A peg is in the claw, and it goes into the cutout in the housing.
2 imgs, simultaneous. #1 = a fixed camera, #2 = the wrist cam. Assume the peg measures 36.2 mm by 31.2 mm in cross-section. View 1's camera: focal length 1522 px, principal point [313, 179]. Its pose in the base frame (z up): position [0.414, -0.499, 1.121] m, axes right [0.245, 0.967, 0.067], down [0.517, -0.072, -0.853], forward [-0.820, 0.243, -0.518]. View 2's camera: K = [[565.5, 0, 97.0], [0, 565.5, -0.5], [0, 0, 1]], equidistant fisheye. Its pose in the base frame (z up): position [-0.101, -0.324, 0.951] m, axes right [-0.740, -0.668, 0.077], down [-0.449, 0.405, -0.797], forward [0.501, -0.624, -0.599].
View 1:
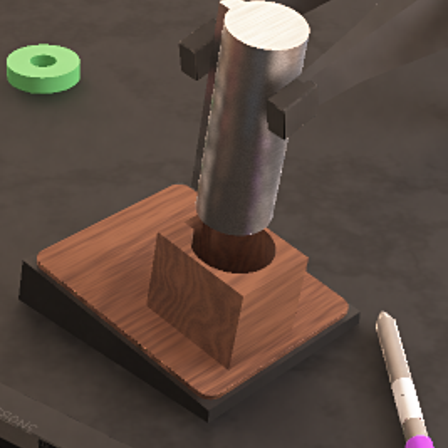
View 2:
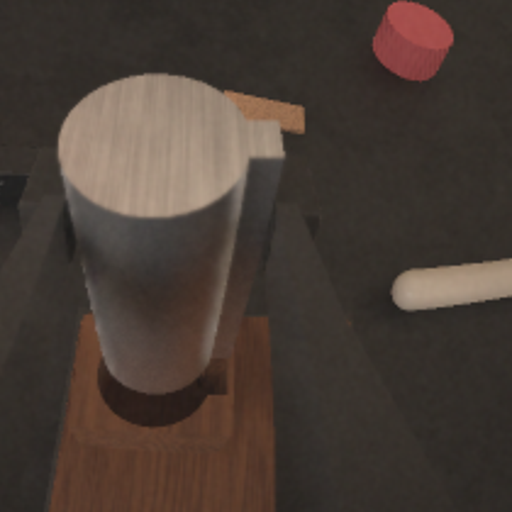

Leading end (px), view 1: [234, 209]
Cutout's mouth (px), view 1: [233, 244]
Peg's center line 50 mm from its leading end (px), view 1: [251, 110]
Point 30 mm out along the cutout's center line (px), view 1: [244, 187]
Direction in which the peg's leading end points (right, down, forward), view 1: [-0.17, 0.76, 0.63]
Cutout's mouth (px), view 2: [154, 374]
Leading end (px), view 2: [157, 343]
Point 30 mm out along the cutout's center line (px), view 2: [156, 345]
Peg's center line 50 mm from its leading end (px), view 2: [156, 260]
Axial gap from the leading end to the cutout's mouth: 20 mm
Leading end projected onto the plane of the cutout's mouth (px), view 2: [156, 364]
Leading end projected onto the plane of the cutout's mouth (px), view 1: [226, 248]
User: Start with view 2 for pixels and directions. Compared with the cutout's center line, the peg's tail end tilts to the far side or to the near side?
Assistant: Far side
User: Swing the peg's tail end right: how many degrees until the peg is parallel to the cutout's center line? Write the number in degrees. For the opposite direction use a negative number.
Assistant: 1
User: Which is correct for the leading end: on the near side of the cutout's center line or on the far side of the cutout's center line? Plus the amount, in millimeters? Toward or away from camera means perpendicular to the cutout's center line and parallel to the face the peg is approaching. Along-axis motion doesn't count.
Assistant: Far side, 4 mm
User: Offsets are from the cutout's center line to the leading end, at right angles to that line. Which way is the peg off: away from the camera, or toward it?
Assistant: away
